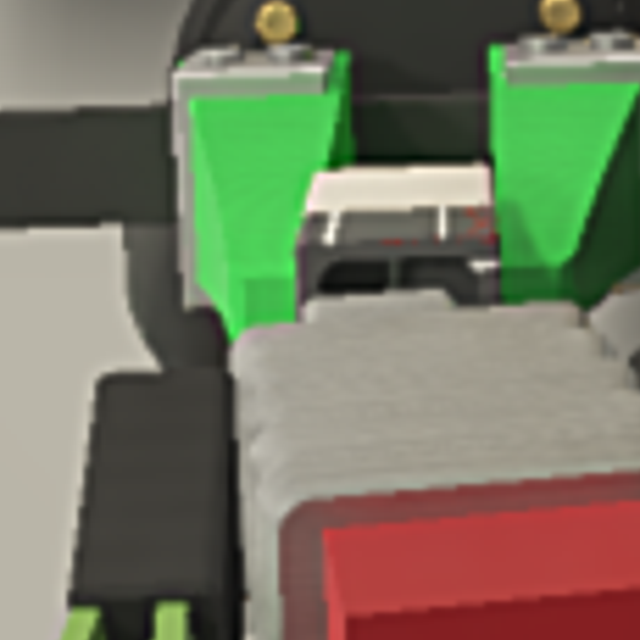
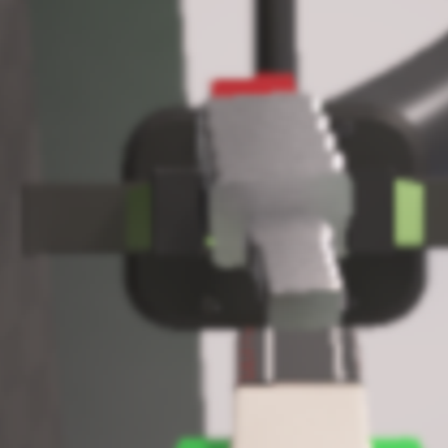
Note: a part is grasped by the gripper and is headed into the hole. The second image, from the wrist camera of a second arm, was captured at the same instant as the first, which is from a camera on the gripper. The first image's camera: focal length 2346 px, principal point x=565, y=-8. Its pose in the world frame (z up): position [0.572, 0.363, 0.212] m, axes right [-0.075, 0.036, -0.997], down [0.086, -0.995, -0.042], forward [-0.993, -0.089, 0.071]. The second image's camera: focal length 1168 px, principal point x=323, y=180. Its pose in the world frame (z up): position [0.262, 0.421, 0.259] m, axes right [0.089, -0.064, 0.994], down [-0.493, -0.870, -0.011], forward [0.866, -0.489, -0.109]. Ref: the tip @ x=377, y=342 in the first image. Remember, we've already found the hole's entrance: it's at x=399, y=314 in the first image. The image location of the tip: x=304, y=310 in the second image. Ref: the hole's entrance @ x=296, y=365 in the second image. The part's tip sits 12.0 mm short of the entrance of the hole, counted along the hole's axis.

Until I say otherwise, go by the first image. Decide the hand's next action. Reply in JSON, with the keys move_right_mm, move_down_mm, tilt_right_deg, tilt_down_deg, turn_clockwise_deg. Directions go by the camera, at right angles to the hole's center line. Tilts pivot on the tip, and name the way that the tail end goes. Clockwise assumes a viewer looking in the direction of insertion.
{"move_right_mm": 1.4, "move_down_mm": 0.6, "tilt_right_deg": -7, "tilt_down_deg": 0, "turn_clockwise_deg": 0}
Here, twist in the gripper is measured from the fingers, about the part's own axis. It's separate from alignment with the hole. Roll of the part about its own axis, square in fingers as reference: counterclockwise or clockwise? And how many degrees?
0 deg
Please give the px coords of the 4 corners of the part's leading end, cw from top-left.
x=304, y=300, x=446, y=289, x=450, y=383, x=309, y=395
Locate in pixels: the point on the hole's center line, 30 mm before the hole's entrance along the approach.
x=392, y=415
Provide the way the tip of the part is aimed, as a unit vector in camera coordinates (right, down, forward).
[-0.18, -0.09, 0.98]
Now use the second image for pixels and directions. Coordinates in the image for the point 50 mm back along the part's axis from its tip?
x=264, y=154
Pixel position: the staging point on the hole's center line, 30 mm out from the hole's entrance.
x=293, y=248
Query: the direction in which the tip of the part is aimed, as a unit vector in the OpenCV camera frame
[0.16, 0.48, -0.86]
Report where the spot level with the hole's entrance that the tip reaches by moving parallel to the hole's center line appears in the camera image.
x=307, y=361
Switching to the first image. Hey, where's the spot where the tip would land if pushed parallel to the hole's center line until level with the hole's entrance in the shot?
x=381, y=306
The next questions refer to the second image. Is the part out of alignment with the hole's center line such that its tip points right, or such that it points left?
Right
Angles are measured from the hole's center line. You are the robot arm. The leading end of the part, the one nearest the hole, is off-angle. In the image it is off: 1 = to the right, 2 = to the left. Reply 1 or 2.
1
